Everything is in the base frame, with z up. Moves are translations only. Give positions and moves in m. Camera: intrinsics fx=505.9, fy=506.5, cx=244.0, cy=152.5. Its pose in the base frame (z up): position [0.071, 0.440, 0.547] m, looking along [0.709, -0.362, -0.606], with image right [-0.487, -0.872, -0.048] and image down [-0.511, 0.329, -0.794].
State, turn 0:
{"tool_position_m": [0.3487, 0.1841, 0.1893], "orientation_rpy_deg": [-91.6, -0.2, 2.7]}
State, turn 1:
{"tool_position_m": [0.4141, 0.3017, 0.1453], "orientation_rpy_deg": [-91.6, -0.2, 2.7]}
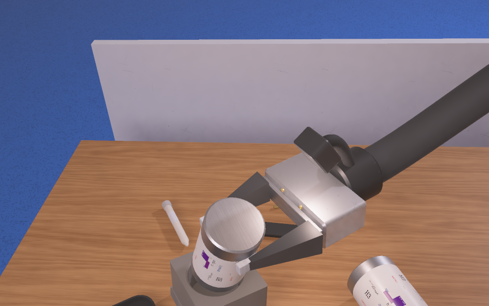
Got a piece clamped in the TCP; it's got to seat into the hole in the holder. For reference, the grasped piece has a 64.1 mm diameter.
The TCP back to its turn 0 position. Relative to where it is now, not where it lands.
[-0.0654, -0.1176, 0.0440]

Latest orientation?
[-91.6, -0.2, 2.7]
